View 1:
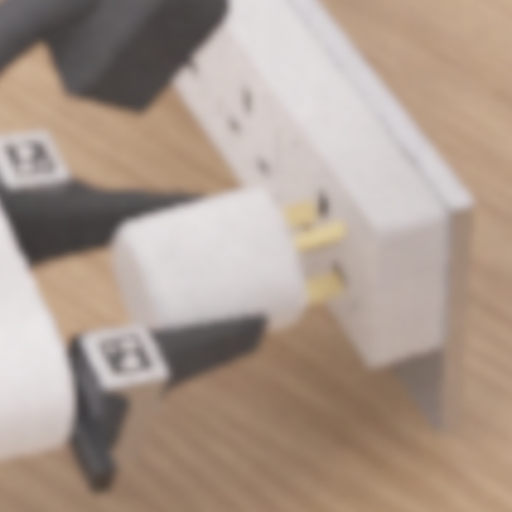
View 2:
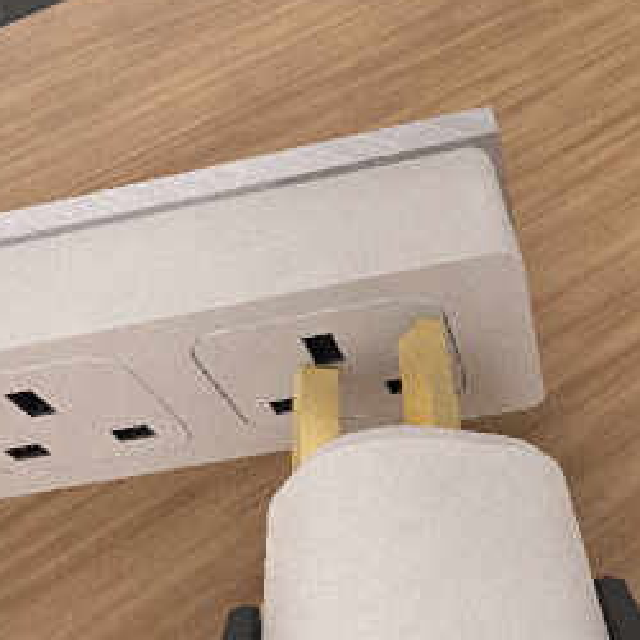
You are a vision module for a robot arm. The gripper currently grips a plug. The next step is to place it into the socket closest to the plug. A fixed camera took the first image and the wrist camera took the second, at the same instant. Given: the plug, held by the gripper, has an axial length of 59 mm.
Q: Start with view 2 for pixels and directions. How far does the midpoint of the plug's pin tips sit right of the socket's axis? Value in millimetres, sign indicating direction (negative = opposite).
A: +10.9
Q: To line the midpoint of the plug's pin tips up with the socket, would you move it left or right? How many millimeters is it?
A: Left, 10.9 mm
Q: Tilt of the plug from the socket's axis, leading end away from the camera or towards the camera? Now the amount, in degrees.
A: Towards, 1°
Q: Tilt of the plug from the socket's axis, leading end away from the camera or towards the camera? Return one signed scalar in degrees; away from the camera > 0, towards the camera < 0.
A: -1
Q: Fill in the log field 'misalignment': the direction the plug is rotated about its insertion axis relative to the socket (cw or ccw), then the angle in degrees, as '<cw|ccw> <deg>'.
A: cw 37
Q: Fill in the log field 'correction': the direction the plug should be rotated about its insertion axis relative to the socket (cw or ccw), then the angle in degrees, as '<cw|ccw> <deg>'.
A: ccw 37
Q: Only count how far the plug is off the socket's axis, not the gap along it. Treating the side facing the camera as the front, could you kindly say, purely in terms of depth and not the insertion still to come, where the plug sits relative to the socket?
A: In front of it
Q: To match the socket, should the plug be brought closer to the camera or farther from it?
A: Farther
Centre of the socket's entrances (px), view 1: [323, 226]
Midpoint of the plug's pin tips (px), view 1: [335, 237]
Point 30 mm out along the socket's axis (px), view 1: [226, 254]
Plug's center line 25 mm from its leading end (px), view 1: [253, 262]
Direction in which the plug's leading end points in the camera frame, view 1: [0.89, -0.31, 0.34]
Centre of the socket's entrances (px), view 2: [335, 370]
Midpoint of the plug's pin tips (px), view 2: [399, 352]
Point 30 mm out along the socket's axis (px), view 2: [340, 603]
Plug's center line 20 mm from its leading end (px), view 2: [414, 500]
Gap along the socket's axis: 1.9 mm
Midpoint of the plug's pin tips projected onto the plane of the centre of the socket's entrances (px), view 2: [397, 340]
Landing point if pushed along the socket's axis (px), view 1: [342, 236]
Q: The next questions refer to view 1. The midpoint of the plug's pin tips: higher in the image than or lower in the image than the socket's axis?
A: Lower
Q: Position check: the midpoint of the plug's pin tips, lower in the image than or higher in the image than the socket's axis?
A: Lower
